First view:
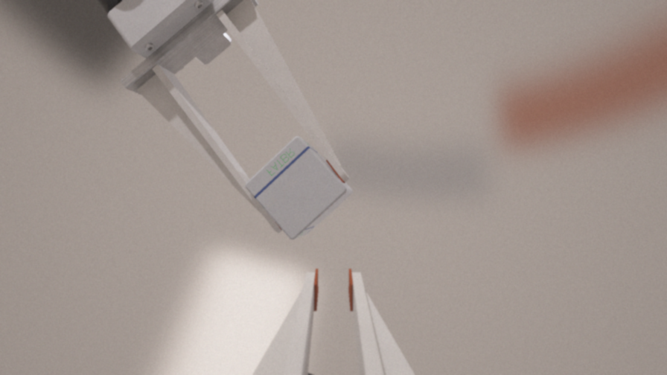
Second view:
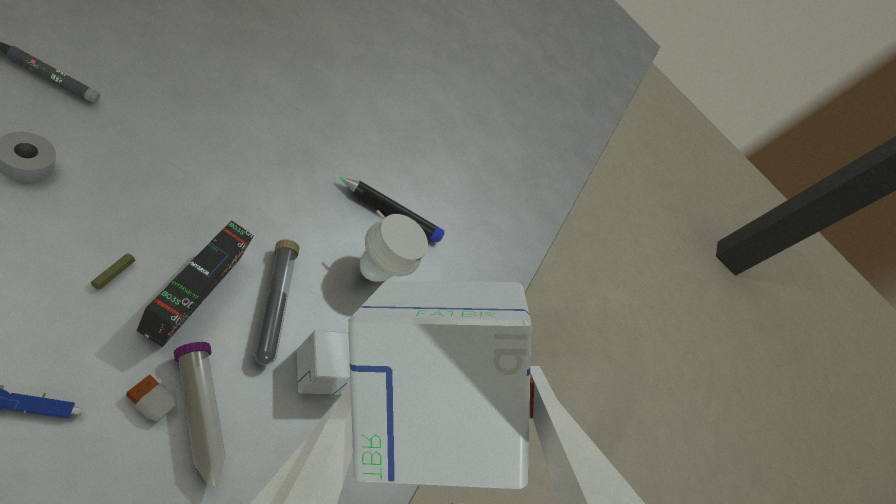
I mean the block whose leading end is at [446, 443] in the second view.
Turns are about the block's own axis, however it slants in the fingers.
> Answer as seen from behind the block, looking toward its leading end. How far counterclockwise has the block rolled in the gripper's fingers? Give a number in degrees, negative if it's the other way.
-5
